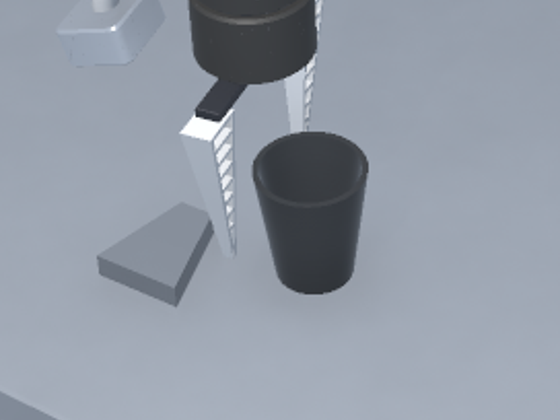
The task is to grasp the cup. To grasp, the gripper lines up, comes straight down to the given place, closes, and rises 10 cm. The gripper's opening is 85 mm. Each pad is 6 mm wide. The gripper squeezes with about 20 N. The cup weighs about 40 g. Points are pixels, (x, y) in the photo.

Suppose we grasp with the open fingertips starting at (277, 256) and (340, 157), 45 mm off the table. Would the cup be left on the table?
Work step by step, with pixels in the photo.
Way in: clear.
The fingers overlap it by 27 mm from their tips.
Width at the pads: 60 mm
Once gripped, the pads press on it head-on.
Weight: about 40 g
Center of mass: (312, 221), 1 mm horizontally from the middle of where it's gripped
The pads can hold that.
Answer: No.
